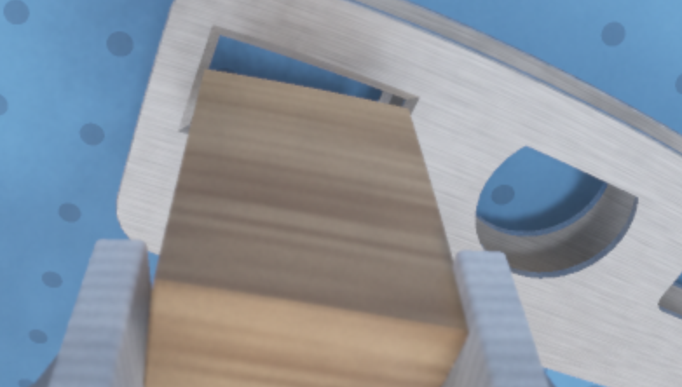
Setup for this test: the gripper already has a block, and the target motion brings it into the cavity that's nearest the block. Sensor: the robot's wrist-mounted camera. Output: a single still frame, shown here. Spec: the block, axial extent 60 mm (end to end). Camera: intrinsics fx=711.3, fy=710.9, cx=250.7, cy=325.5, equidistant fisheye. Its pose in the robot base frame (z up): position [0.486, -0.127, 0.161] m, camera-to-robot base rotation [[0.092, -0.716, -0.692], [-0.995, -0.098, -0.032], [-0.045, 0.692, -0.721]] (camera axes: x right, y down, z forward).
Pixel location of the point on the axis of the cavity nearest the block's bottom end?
[297, 132]
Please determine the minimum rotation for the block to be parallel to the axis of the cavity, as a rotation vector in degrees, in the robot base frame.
[0, 0, 0]
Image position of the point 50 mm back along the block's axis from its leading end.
[299, 309]
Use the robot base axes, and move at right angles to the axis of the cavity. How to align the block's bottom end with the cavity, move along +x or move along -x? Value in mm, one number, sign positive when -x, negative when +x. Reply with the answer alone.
0.0
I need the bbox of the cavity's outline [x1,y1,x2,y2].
[189, 36, 407, 182]
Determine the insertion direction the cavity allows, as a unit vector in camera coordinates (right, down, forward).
[0.04, -0.69, 0.72]
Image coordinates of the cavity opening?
[297, 112]
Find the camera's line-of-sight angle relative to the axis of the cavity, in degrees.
27°
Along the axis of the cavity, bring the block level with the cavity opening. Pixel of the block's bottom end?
[296, 112]
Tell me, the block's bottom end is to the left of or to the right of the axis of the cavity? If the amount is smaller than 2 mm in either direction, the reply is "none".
none
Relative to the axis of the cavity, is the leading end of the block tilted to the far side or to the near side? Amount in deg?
0°
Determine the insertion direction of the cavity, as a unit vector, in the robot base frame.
[0.00, 0.00, -1.00]
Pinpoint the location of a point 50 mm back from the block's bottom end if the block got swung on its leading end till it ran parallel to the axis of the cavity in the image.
[299, 309]
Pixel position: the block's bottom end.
[297, 132]
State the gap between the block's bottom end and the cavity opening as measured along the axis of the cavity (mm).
8.8 mm
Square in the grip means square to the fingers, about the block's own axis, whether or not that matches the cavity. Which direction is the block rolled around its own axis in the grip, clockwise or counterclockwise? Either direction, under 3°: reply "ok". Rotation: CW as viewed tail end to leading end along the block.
clockwise
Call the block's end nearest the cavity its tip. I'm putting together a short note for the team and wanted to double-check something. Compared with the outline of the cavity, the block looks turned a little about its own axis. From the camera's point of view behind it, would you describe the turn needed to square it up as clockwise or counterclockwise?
Clockwise
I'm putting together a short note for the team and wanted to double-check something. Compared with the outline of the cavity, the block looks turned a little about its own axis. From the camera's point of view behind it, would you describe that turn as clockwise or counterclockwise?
Counterclockwise
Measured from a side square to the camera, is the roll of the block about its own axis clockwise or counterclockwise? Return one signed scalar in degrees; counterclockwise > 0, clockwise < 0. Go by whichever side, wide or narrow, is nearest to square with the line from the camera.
-13
